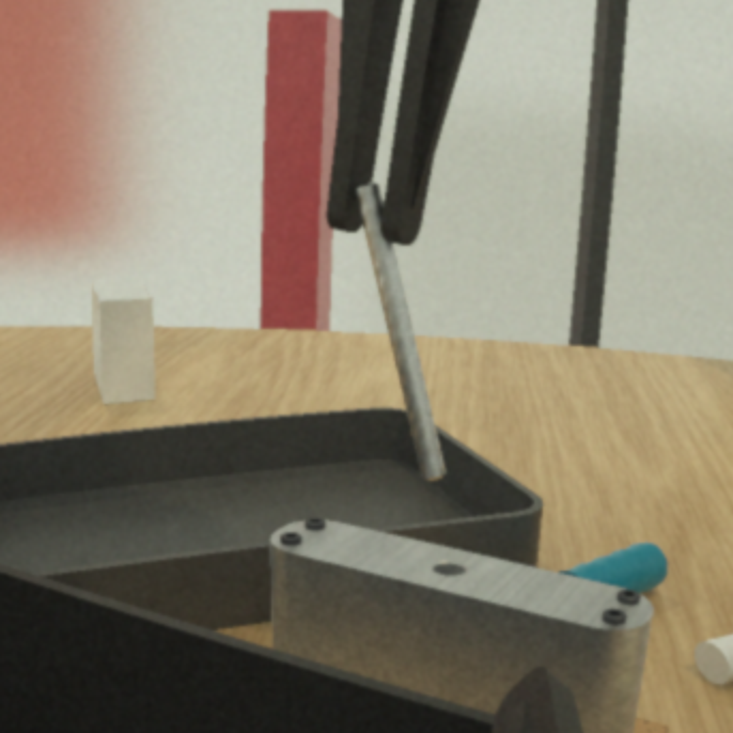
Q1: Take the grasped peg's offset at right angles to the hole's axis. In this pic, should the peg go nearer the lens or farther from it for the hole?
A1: Nearer

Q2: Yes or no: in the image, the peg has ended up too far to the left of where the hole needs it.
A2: Yes

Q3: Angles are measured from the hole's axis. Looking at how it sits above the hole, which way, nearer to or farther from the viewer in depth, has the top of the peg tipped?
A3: Away from the viewer

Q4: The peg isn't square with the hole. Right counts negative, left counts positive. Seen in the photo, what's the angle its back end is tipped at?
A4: 15.8°

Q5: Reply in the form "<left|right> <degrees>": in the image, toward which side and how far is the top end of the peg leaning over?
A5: left 15.8
